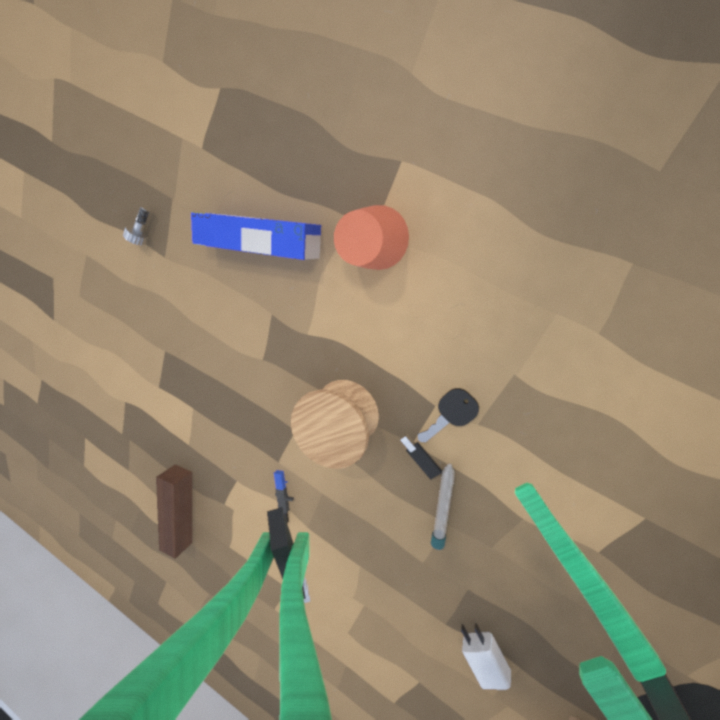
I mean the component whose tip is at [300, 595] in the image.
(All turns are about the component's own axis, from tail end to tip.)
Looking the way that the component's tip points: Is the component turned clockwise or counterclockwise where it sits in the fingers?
counterclockwise
